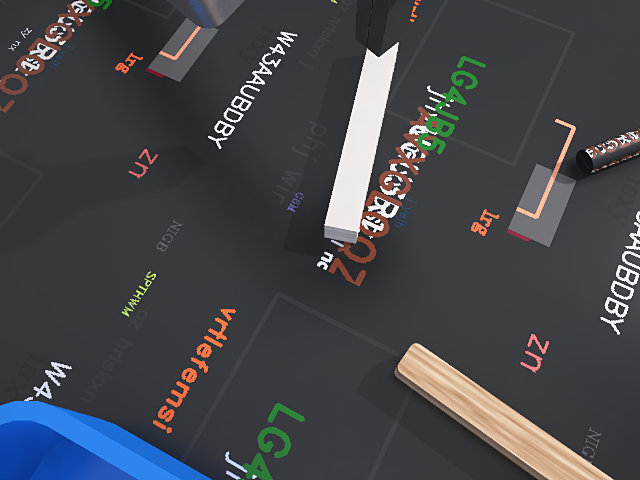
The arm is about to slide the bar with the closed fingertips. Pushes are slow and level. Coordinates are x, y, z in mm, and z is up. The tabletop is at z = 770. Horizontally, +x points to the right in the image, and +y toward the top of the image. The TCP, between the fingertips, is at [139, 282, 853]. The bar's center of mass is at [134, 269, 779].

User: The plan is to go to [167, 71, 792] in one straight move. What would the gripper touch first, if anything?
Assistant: Nothing
